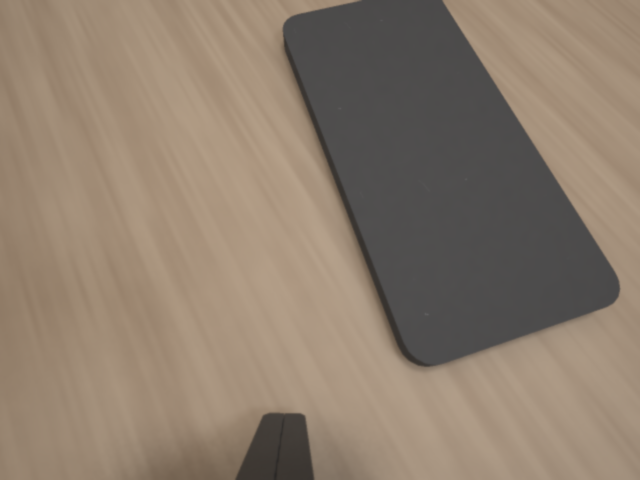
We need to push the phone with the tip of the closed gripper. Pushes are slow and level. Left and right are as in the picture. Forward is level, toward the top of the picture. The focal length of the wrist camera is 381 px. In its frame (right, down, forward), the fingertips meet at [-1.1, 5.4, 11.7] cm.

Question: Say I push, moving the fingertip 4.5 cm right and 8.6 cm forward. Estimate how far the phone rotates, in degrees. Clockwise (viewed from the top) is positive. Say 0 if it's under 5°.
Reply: -13

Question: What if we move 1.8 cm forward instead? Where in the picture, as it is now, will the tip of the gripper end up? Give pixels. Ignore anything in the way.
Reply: [286, 356]
